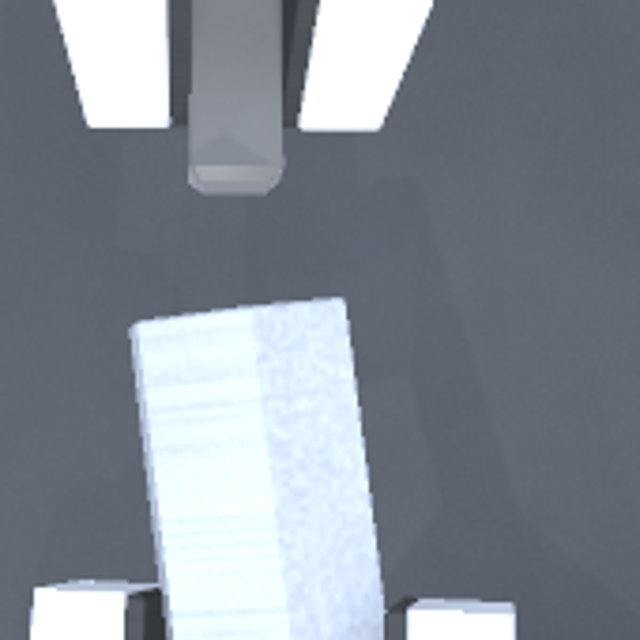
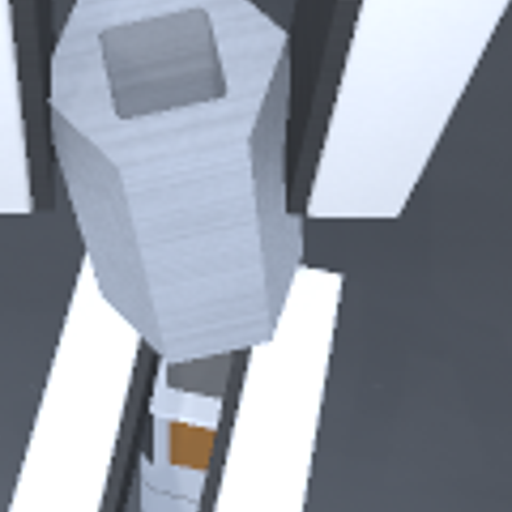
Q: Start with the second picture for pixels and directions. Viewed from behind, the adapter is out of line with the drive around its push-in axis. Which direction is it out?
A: Counterclockwise

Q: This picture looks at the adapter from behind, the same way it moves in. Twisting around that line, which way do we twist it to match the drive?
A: Clockwise.

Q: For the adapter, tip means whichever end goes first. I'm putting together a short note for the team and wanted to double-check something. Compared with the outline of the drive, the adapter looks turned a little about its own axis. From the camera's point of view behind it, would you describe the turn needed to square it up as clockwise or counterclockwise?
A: Clockwise

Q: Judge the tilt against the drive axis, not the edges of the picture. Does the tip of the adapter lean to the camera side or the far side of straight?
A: It leans to the camera side, by 5°.

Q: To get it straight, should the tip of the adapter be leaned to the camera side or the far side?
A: Lean it 5° to the far side.

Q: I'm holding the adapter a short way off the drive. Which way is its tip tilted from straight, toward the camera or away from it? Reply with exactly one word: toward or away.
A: toward

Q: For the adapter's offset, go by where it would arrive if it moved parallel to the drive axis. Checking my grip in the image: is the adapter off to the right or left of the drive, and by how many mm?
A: Left, 1.2 mm

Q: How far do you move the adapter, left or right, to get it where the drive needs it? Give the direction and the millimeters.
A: 1.2 mm right

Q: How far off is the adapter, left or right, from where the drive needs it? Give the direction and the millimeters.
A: 1.2 mm left

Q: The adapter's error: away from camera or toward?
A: Toward the camera.

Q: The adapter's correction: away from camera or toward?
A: Away from the camera.

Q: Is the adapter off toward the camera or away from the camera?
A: toward the camera

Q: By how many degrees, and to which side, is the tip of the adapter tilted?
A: 7° to the right
